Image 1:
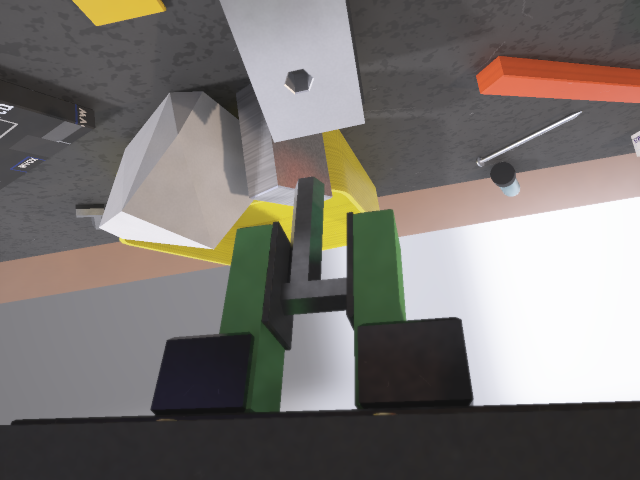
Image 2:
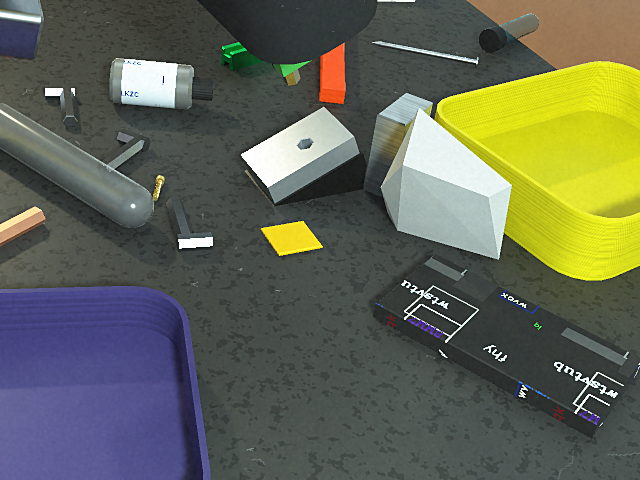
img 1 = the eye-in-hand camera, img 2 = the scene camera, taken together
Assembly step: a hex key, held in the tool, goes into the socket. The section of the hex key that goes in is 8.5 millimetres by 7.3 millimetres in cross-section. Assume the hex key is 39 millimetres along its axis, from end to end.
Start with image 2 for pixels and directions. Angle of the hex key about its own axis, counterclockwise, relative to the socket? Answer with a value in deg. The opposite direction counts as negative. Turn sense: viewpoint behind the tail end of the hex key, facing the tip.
3
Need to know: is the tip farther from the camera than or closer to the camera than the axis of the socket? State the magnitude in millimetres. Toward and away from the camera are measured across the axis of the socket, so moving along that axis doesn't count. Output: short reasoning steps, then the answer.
Image 2: tip at (292, 80), socket at (305, 143)
Image 1: tip at (309, 184), socket at (298, 81)
Let g be the gap along the axis, d the offset away from image 2's camera, and s the offset to the right in image 2
s ≈ 5.0 mm
In image 2 it looks 31.6 mm out along the axis: 0.77 g + 0.64 d = 31.6
In image 1 it looks 0.8 mm across the axis (right is positive): 1.0 d - 0.1 s = 0.8
Solving: g = 40.0 mm, d = 1.3 mm
Answer: 1.3 mm farther
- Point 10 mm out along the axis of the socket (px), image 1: (300, 101)
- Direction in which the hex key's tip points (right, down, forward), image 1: [0.03, -0.82, 0.57]
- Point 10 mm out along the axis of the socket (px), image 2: (299, 129)
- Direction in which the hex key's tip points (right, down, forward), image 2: [0.20, 0.59, 0.78]
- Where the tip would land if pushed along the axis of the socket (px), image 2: (313, 138)
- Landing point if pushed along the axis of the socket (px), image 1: (302, 94)
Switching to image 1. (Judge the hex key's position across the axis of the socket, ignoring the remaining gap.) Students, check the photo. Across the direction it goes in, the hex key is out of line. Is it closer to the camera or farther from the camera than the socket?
Farther
